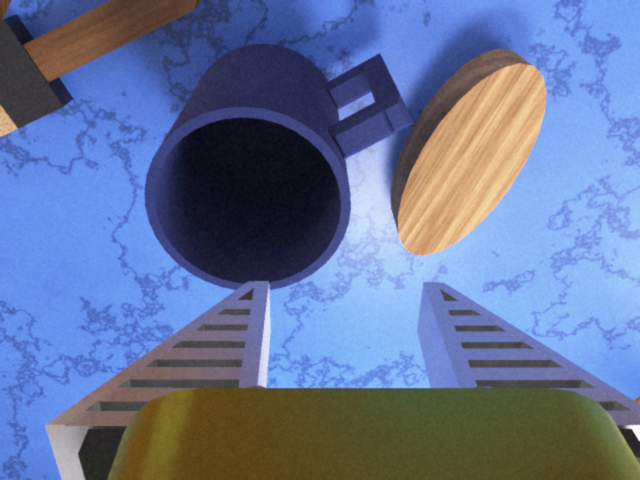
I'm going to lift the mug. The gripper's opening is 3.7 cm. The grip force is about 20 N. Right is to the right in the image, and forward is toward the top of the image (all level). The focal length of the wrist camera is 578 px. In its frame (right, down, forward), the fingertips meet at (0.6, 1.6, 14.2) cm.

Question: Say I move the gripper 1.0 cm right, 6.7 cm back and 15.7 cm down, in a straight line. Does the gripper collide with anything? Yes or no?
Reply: Yes

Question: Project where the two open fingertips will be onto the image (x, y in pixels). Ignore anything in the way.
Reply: (309, 231) and (378, 232)

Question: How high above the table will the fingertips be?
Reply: 0.7 cm

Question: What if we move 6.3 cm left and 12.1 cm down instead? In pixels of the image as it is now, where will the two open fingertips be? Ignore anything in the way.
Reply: (136, 136) and (223, 137)

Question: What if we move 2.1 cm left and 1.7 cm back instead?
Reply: (190, 360) and (333, 360)
